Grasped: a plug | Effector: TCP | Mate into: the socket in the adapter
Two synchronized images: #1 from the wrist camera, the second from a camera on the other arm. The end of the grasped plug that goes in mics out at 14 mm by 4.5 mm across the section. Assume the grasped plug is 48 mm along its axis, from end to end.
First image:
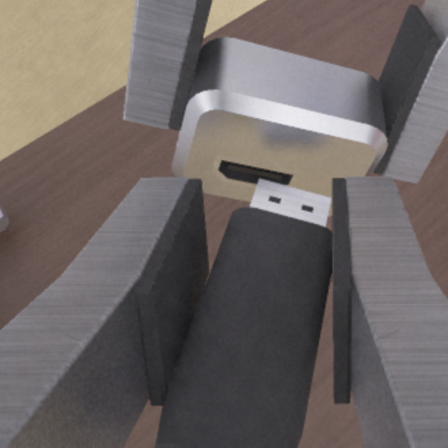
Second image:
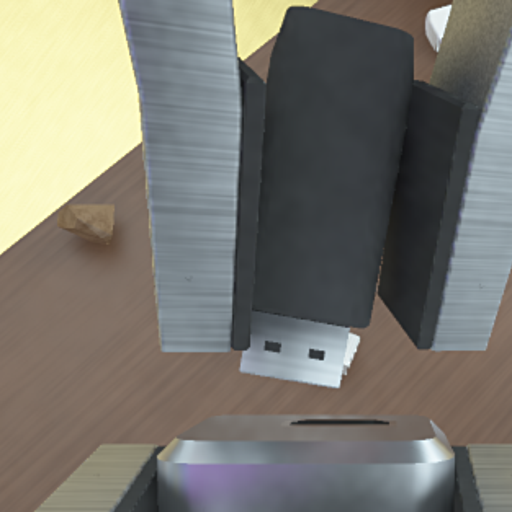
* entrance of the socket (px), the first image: [254, 175]
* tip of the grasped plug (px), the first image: [293, 195]
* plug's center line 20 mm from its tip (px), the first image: [269, 283]
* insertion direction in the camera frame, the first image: [-0.03, -0.70, 0.71]
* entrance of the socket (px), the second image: [340, 422]
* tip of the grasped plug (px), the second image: [289, 378]
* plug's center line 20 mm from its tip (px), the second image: [314, 239]
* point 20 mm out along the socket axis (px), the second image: [339, 289]
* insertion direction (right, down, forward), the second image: [0.00, 0.99, 0.10]
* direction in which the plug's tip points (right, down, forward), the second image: [-0.18, 0.98, 0.12]
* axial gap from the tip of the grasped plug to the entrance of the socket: 7 mm
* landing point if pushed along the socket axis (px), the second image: [290, 427]
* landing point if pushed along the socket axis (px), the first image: [294, 166]
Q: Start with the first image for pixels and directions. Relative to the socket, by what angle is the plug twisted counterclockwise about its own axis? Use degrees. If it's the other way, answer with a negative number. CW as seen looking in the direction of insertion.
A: 7
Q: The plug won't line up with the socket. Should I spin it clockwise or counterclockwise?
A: Spin it 7° clockwise.
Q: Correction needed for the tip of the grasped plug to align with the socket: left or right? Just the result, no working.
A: left
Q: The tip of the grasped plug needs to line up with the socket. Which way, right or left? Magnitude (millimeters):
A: left, 8 mm
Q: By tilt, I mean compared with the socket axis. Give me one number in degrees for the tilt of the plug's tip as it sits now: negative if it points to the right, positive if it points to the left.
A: -10°
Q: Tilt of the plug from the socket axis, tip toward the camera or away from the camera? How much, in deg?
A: away, 3 deg
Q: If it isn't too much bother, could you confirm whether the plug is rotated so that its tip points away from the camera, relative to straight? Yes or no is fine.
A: Yes
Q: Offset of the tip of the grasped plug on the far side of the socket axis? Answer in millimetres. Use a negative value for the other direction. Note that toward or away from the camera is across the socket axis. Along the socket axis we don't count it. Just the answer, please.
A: -3
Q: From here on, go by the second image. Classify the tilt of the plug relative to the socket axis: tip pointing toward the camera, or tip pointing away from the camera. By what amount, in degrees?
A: away, 2 deg
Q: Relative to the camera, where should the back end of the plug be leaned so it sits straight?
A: Away from the camera
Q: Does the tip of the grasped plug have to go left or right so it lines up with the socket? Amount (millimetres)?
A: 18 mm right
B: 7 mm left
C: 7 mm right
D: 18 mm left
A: C
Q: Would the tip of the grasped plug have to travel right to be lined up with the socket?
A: yes
